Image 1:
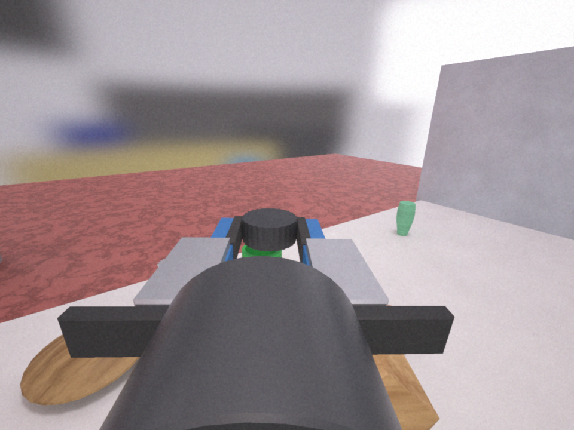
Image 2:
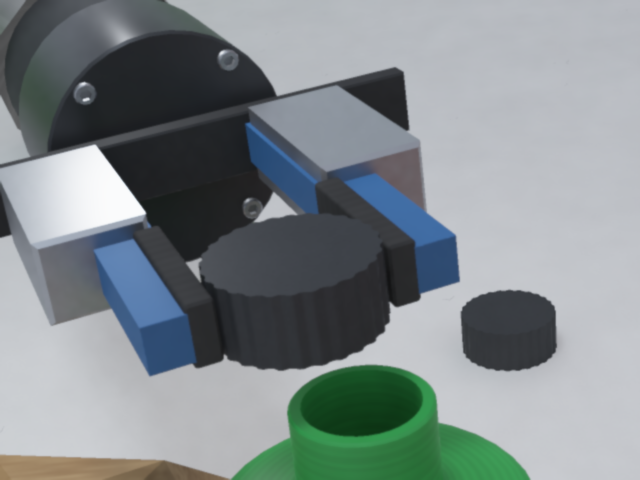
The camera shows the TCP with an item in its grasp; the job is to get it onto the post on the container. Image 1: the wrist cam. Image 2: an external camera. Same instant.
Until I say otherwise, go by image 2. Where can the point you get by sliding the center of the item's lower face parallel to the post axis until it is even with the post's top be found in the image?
(308, 381)
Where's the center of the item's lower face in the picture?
(300, 322)
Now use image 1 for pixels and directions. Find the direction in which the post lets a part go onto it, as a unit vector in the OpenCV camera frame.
[-0.01, 0.94, 0.35]
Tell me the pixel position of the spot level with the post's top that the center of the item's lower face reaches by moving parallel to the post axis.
(269, 256)
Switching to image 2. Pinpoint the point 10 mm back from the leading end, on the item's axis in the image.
(293, 273)
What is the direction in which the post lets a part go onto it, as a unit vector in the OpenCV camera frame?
[0.10, 0.90, 0.42]
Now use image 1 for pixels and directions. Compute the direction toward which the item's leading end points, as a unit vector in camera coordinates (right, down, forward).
[-0.03, 0.94, 0.35]
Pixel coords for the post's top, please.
(261, 247)
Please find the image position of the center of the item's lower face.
(269, 238)
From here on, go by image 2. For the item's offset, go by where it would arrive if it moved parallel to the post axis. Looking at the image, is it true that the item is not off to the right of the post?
Yes
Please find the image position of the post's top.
(361, 401)
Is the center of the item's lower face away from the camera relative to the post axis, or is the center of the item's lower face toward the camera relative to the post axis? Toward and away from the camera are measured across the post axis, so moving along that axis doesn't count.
Away
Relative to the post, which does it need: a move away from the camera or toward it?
toward
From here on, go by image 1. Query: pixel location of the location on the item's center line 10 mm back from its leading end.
(269, 223)
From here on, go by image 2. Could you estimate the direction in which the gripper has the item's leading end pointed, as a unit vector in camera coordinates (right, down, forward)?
[0.12, 0.90, 0.42]
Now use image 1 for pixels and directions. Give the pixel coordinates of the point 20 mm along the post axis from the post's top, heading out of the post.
(260, 219)
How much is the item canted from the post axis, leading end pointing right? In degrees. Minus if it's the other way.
-1
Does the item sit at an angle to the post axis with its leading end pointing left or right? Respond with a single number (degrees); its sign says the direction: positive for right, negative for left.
-1
